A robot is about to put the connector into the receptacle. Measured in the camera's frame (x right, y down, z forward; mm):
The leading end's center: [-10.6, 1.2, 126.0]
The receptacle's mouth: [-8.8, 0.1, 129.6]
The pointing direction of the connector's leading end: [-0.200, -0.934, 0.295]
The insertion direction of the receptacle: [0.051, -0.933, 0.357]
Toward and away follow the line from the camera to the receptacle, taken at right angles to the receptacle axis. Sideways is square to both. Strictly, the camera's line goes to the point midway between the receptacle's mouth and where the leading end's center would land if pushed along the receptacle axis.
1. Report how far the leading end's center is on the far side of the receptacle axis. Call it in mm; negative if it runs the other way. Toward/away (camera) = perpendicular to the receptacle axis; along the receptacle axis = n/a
-2.7

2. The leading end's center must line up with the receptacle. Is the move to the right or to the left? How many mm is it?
1.9 mm right

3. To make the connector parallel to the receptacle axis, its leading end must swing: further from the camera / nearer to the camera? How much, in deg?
2.0° further

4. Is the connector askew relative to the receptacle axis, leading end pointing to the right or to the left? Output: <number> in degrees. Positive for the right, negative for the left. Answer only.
-14.7
